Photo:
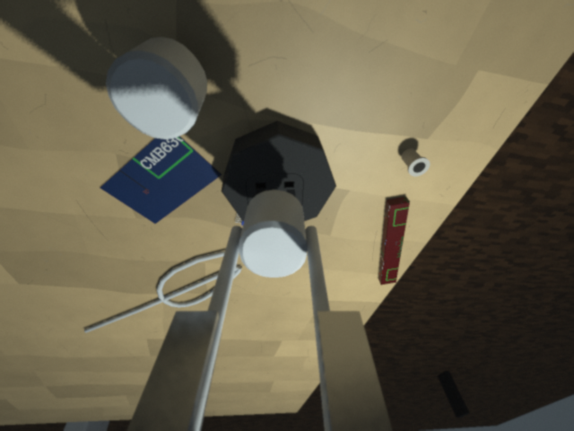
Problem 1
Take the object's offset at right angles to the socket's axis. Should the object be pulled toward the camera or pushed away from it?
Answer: pushed
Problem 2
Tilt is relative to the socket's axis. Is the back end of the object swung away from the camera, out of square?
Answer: No
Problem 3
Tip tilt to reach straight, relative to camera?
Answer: 9° toward the camera.
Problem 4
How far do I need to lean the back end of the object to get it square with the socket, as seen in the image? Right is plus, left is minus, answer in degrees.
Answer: 4°
